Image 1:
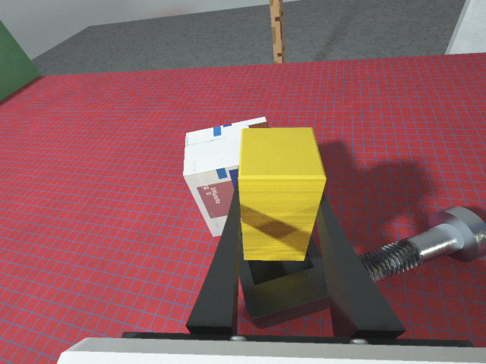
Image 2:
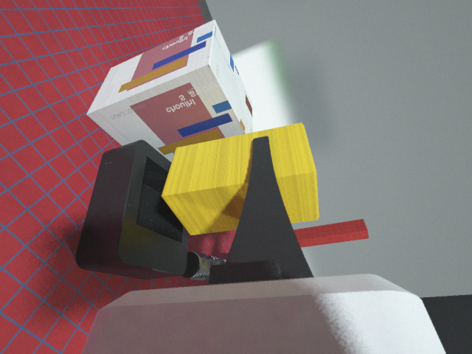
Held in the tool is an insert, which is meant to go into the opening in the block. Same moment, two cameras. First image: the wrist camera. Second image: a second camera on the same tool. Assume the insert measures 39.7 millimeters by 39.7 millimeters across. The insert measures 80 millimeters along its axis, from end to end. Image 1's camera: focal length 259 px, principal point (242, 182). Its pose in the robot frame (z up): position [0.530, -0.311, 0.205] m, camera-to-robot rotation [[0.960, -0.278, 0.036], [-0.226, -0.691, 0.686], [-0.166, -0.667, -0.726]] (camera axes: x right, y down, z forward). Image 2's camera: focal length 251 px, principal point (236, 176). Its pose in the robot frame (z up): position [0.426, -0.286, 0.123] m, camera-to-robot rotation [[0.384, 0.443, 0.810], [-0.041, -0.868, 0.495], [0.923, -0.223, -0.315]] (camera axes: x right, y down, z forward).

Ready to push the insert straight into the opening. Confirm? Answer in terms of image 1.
Not yet. Swing the insert's rear end 7° to the left, pivoting on its tip. Roll it 15° anticlockwise, as seen from its rear end. Move the insert 4.3 mm nearer to the camera. Then guide it straight in.
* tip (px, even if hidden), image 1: (272, 235)
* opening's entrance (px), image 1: (274, 248)
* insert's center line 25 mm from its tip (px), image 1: (273, 214)
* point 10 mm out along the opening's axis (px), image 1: (273, 242)
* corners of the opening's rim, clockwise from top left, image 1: (240, 233), (292, 217), (314, 267), (254, 285)
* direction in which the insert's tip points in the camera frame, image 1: [0.04, 0.69, 0.72]
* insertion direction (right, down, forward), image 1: [0.17, 0.67, 0.73]
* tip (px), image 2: (181, 191)
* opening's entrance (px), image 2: (165, 201)
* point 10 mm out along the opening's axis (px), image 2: (178, 198)
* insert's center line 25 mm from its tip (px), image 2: (219, 185)
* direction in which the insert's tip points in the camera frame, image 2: [-0.97, 0.16, 0.21]
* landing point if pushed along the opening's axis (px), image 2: (166, 195)
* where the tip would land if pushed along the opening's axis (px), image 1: (273, 243)
